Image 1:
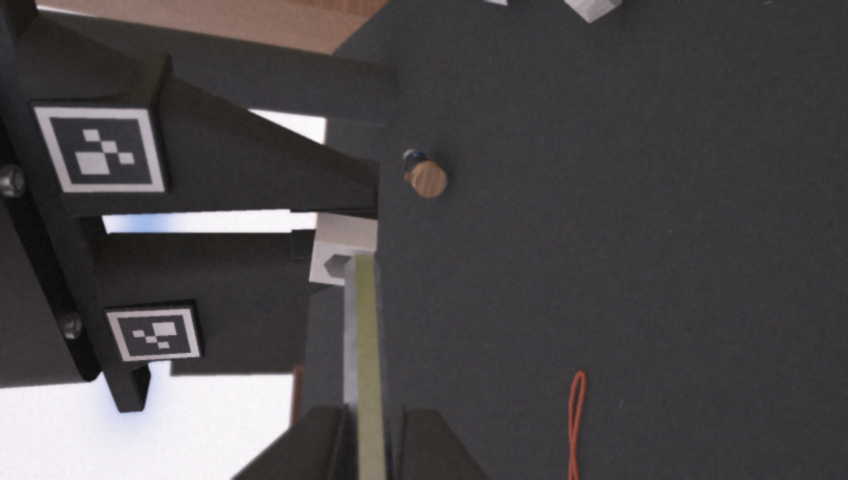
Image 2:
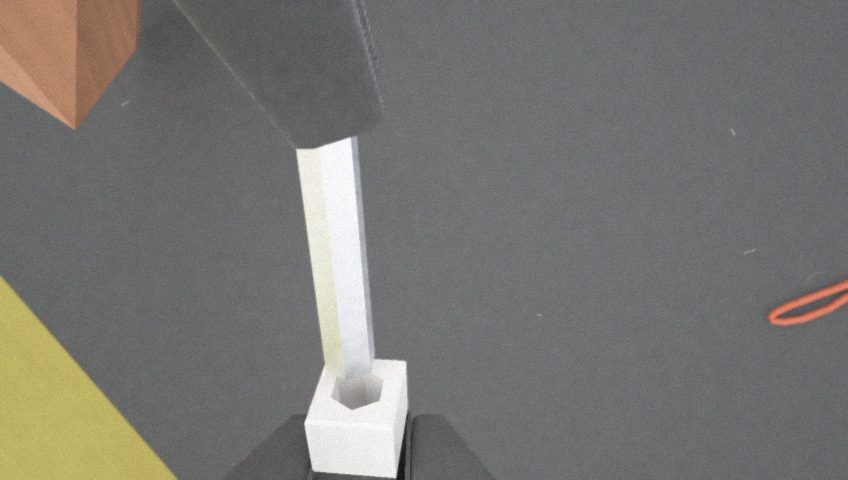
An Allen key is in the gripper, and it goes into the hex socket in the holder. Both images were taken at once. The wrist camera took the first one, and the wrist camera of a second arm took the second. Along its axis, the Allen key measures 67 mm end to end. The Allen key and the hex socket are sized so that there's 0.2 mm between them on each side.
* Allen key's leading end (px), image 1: (362, 264)
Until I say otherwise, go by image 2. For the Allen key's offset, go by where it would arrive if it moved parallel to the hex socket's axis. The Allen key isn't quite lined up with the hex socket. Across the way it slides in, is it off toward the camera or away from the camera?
away
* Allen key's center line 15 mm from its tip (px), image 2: (340, 263)
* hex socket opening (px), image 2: (357, 388)
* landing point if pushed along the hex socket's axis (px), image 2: (351, 367)
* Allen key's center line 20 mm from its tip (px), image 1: (364, 349)
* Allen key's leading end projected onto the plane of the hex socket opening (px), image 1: (362, 263)
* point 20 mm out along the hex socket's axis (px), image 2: (343, 250)
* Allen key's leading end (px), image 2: (351, 365)
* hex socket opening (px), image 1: (341, 267)
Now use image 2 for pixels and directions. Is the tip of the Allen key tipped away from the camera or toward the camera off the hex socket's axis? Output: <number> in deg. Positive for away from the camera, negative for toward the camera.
-4.0
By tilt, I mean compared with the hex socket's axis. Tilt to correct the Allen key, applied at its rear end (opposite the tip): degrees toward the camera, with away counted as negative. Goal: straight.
4.0°
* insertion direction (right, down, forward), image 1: [-0.03, -0.64, 0.76]
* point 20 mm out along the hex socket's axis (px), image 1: (332, 352)
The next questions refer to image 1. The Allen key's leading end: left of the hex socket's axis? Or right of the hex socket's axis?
right
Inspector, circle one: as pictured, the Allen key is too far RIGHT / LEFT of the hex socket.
Right
